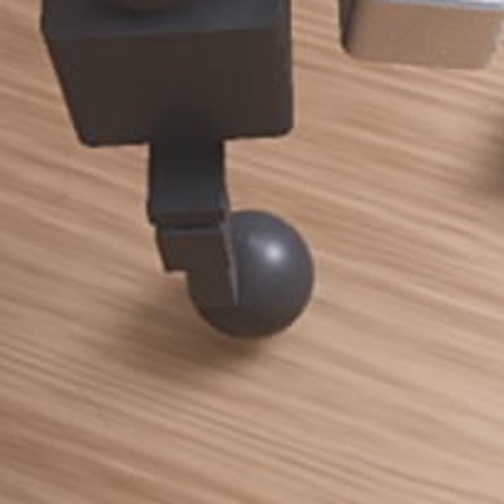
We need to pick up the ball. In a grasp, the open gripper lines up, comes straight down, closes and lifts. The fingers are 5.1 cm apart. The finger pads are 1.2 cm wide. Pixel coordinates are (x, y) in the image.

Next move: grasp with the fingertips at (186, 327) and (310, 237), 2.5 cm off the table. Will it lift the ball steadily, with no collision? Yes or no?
Yes
